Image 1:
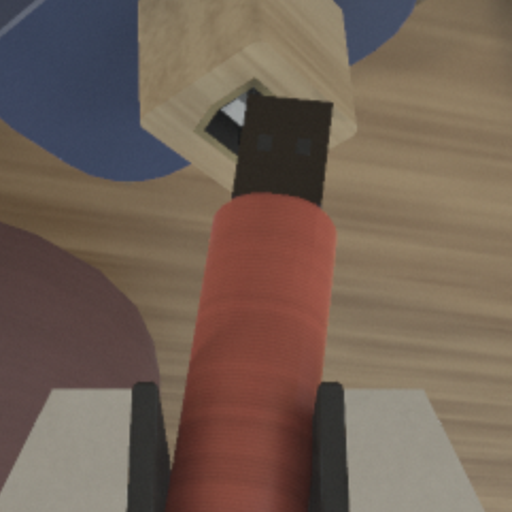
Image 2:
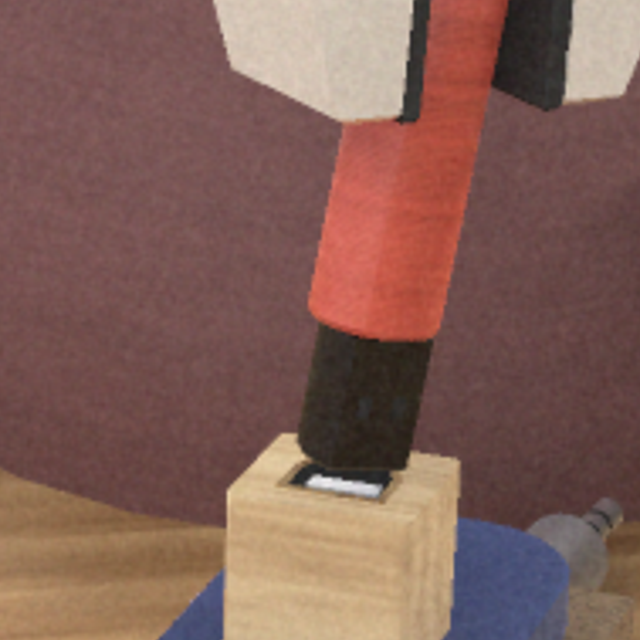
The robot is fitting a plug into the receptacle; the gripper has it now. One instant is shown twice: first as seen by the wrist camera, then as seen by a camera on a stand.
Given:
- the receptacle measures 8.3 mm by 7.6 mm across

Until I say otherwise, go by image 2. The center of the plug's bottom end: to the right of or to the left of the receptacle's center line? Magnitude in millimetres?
0.1 mm left

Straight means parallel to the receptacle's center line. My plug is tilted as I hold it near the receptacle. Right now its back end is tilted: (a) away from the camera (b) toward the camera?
a

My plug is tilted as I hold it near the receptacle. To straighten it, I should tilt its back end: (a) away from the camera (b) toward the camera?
b

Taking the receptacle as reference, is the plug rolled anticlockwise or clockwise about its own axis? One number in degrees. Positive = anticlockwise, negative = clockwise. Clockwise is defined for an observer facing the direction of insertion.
+51

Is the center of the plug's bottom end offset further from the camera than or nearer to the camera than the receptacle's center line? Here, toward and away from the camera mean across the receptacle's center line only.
nearer

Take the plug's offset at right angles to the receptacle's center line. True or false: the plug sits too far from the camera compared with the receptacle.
False

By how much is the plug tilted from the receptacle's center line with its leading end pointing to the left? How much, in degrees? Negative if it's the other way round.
+9
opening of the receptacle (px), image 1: x=249, y=126
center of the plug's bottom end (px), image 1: x=289, y=123
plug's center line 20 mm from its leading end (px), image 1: x=264, y=301
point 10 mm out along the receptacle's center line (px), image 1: x=255, y=207
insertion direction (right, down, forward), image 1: [-0.05, -0.92, 0.39]
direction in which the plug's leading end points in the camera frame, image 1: [0.13, -0.91, 0.39]
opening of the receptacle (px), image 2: x=345, y=476
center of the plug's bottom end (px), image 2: x=344, y=457
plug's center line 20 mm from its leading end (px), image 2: x=391, y=232
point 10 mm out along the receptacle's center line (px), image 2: x=350, y=369
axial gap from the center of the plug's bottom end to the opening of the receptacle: 4.2 mm
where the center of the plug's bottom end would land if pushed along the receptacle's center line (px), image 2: x=342, y=503
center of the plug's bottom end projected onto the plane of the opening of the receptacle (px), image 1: x=285, y=89

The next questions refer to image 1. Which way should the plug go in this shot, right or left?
It should go left.

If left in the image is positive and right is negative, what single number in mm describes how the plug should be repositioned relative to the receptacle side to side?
+3.9 mm

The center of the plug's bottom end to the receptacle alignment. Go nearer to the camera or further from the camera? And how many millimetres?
4.7 mm further

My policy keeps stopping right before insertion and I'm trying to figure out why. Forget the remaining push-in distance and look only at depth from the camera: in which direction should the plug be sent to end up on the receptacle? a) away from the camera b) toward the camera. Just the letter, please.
a
